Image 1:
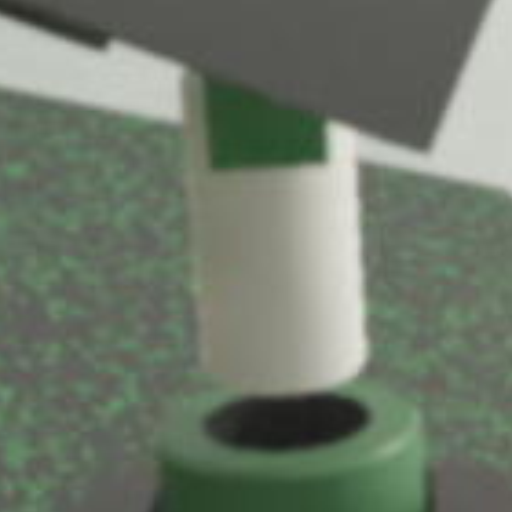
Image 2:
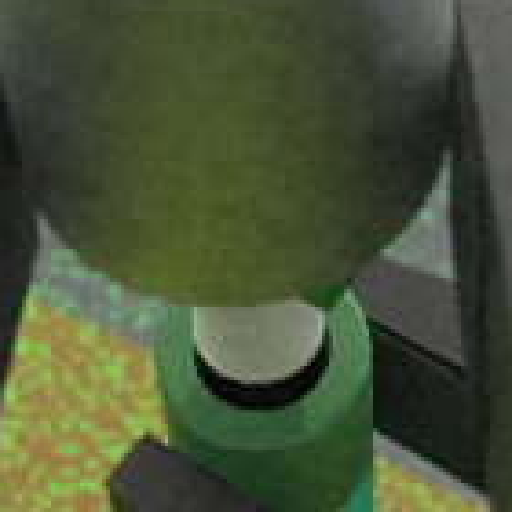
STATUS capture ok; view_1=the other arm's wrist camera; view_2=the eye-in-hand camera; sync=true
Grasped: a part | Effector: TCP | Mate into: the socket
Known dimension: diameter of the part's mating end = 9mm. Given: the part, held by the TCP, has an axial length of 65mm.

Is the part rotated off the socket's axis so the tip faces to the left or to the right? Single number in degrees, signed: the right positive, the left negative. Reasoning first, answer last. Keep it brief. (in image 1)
Tip at (283, 366)
10 mm back along its center line: (272, 194)
If it were straight, that would be at (272, 194)
The difference has a component of 0.0 px to the right
At about 18.61 px/mm, that's 0.0 / 18.61 = 0.0 mm
Its tail end leans asin(0.0 / 10) = 0° that way
Answer: 0
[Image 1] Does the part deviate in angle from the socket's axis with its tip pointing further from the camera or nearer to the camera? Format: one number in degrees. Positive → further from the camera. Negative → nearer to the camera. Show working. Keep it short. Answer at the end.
If it were straight, the part would be seen about 69° from end-on
It's seen about 69° from end-on
Its tail end leans 69 - 69 = 0°
Answer: 0
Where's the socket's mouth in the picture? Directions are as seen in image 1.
(287, 420)
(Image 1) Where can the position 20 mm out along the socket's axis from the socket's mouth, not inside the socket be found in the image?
(263, 71)
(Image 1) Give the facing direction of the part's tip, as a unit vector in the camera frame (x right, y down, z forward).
[0.01, 0.93, 0.38]
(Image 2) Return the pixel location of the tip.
(260, 326)
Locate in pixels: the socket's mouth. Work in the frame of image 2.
(262, 348)
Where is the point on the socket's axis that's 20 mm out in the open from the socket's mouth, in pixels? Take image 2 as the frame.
(245, 196)
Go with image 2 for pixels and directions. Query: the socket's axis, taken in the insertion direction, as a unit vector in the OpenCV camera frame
[-0.04, 0.61, 0.79]
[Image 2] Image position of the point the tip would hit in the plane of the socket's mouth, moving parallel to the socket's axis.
(262, 348)
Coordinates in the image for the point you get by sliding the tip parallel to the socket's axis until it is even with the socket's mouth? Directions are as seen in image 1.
(287, 420)
